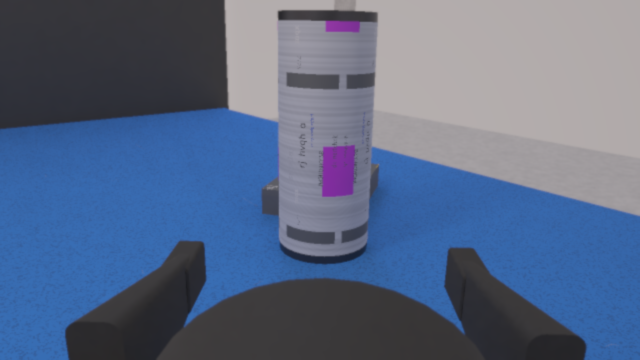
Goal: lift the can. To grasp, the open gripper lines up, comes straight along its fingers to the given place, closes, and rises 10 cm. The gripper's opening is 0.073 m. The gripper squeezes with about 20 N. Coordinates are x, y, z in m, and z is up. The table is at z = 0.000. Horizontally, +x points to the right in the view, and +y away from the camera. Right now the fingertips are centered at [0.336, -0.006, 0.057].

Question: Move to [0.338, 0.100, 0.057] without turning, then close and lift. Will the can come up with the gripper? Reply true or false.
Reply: false

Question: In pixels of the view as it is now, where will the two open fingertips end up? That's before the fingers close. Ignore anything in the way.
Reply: [255, 168] and [398, 171]

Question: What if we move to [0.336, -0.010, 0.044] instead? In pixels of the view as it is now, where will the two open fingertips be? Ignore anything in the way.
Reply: [204, 305] and [445, 311]

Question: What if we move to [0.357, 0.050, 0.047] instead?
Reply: [286, 223] and [461, 227]

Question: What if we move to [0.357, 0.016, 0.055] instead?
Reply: [281, 238] and [490, 244]

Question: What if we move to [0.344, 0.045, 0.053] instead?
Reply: [253, 212] and [433, 217]
